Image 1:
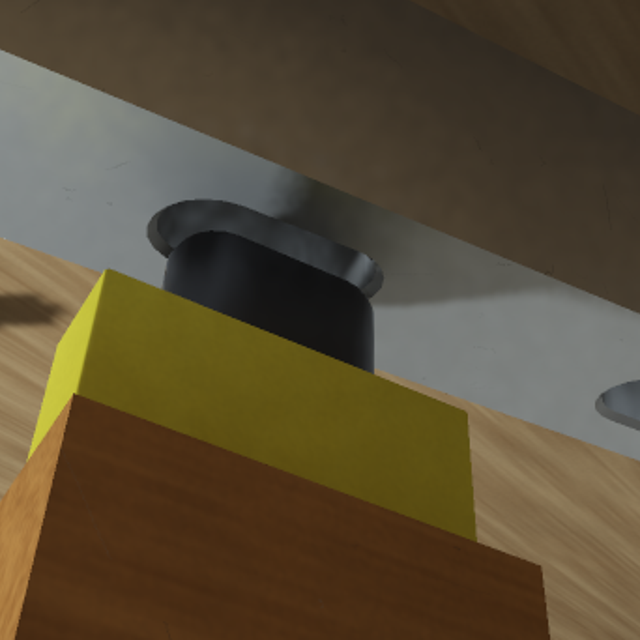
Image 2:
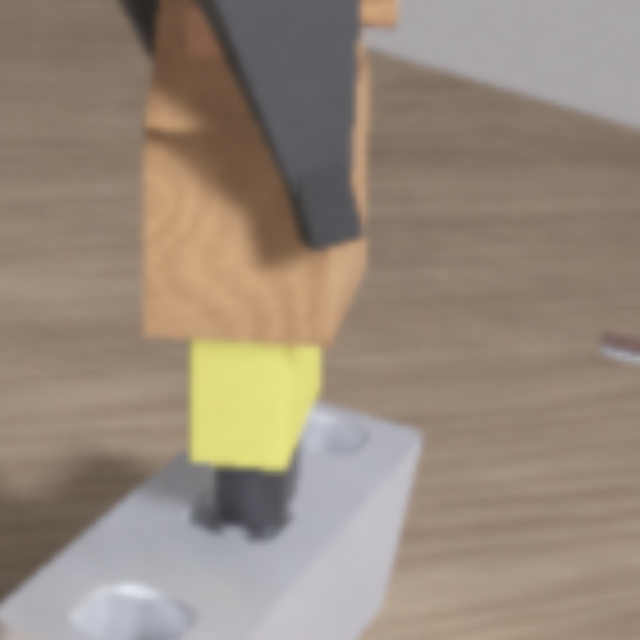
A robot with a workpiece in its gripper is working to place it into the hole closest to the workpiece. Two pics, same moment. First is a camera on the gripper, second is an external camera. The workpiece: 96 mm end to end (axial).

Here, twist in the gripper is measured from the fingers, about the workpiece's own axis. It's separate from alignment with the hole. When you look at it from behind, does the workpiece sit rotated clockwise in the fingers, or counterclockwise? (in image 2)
clockwise

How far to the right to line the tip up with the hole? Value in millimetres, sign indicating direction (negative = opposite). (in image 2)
-2

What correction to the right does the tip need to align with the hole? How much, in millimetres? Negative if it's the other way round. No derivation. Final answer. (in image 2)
-2

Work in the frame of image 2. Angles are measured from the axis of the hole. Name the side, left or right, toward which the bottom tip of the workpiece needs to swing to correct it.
left

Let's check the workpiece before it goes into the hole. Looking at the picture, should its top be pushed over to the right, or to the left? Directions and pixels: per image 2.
Right

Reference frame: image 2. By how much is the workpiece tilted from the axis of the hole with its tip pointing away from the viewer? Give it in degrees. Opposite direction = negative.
5

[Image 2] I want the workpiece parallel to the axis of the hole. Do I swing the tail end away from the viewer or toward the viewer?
Away

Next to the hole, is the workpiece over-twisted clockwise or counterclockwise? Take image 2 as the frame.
counterclockwise

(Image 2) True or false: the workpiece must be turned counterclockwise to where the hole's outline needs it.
False

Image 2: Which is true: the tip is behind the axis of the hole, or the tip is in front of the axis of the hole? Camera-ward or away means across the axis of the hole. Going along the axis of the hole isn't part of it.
Behind

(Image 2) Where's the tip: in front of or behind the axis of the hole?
Behind

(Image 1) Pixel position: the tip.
(272, 285)

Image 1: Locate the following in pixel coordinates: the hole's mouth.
(267, 257)

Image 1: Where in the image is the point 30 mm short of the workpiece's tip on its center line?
(251, 514)

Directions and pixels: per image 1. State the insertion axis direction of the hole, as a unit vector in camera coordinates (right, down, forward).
[0.08, -0.81, 0.57]

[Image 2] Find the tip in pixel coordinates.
(256, 503)

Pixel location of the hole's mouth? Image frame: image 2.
(238, 514)

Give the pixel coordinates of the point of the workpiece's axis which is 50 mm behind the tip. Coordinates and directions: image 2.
(258, 204)

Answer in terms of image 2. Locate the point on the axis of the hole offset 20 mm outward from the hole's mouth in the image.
(265, 396)

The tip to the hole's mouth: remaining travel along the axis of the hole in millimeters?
2 mm

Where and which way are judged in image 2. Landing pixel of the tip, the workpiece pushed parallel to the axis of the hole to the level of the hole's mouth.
(253, 515)

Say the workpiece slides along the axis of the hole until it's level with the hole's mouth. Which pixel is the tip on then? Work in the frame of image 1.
(273, 270)

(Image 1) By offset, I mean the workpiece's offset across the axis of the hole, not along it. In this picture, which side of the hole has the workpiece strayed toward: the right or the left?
It has strayed toward the right.

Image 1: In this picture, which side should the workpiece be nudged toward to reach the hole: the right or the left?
It should be nudged toward the left.
